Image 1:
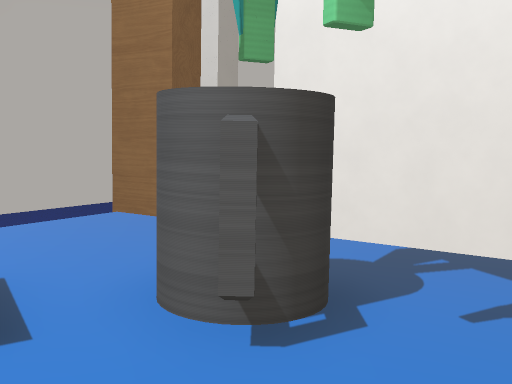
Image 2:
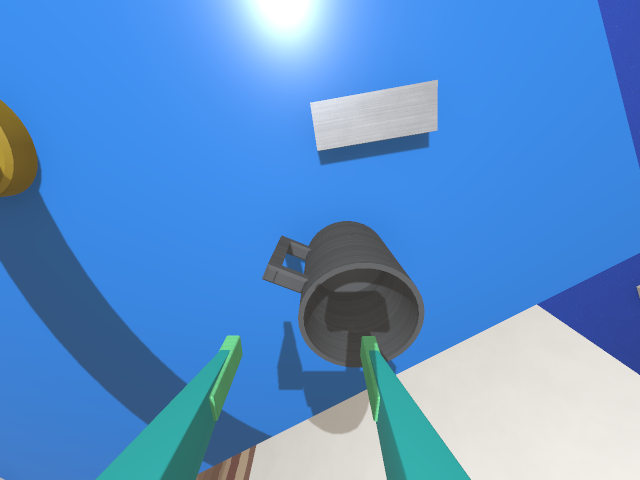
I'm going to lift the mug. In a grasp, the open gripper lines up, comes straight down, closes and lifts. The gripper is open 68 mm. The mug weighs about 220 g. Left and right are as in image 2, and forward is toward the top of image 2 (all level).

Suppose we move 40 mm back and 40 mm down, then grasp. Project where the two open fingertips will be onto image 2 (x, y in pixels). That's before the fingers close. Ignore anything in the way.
[263, 346] and [349, 346]

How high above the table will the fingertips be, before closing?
68 mm

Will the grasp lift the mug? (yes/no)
no

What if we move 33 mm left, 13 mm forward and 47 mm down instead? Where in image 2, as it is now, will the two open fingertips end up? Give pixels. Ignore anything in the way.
[214, 283] and [306, 283]

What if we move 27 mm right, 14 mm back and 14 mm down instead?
[292, 346] and [397, 346]

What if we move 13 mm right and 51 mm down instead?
[279, 295] and [367, 296]

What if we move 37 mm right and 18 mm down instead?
[307, 323] and [413, 324]

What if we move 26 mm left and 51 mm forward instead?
[177, 263] and [314, 264]

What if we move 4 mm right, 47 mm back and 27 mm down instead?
[265, 368] and [356, 369]

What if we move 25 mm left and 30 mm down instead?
[219, 312] and [318, 313]
